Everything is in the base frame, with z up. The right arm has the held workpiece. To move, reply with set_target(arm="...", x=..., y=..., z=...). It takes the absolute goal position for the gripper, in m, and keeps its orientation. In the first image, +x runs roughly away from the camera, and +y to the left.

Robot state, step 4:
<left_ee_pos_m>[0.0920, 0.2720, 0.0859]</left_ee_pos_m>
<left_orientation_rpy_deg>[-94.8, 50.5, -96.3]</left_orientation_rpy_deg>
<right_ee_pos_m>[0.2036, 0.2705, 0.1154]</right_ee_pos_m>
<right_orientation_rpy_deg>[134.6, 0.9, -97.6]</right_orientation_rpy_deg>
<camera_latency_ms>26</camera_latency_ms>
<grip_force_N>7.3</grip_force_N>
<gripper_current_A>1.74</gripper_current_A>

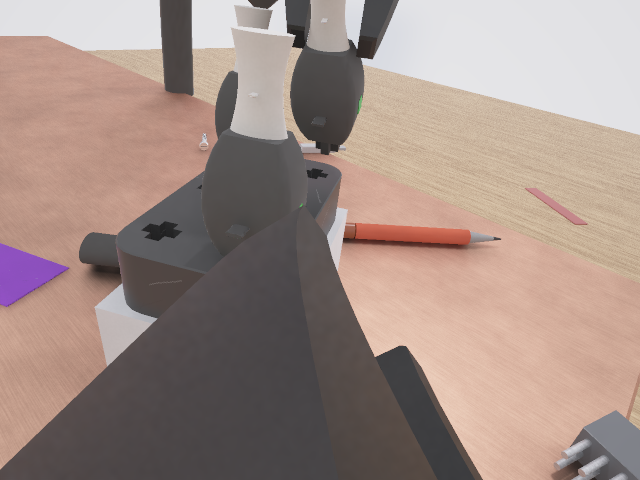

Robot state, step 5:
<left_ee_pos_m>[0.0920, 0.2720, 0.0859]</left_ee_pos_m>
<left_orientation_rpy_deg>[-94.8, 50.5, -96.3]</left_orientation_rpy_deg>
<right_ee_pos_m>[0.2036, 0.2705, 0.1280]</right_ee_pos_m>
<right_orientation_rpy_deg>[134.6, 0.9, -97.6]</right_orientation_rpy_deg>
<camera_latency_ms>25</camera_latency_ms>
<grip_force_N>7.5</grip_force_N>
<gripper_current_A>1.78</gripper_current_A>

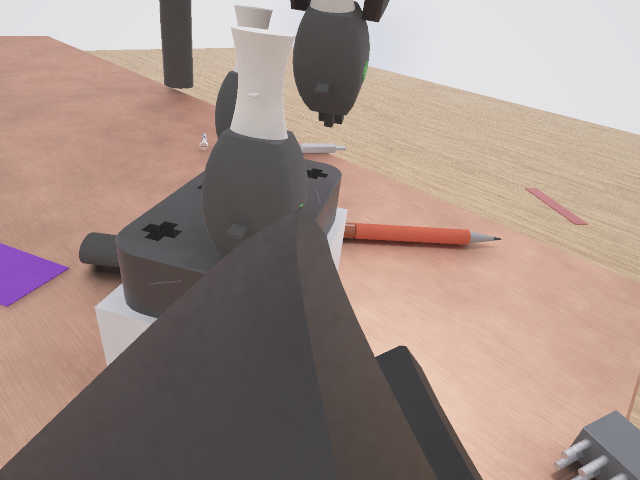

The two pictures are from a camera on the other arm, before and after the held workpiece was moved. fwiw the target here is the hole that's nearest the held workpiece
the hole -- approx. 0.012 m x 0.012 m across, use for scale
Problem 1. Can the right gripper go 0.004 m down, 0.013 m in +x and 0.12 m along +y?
set_target(arm="right", x=0.2166, y=0.3905, z=0.1240)
